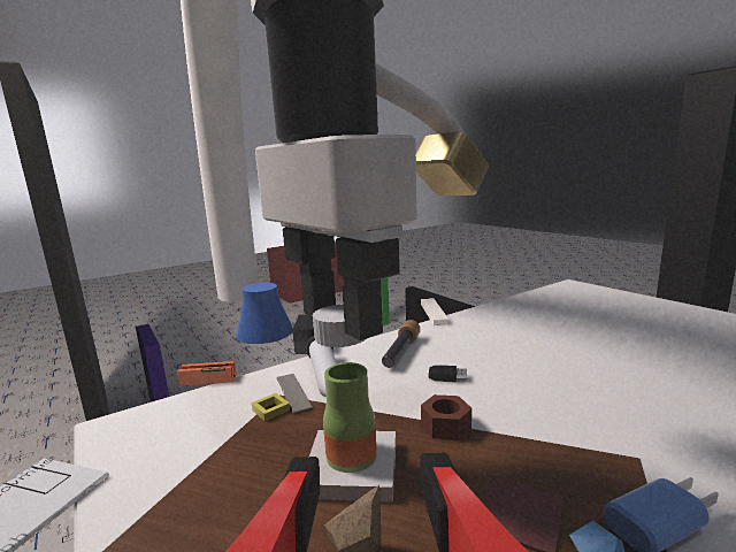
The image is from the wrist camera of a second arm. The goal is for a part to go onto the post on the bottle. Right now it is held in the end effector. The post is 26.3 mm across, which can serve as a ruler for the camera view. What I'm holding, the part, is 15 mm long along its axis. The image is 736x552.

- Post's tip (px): [345, 371]
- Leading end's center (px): [341, 336]
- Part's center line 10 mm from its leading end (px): [340, 320]
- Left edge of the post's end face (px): [325, 373]
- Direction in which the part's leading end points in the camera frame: [0.07, 0.96, 0.27]
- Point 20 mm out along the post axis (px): [343, 340]
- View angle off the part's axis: 68 degrees
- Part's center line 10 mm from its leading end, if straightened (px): [340, 320]
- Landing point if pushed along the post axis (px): [344, 369]
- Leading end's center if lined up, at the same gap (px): [343, 338]
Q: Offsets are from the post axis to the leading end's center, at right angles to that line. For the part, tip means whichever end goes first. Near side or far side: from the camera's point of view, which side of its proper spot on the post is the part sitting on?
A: Far side
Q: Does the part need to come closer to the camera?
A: Yes.
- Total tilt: 1 degree
